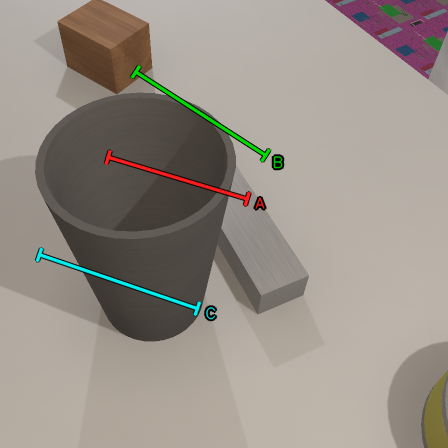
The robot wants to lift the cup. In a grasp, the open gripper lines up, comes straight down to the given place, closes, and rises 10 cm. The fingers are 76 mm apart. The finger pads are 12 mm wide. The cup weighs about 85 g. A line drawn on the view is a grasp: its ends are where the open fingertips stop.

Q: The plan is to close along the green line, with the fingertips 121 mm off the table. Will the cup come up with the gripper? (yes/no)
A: no
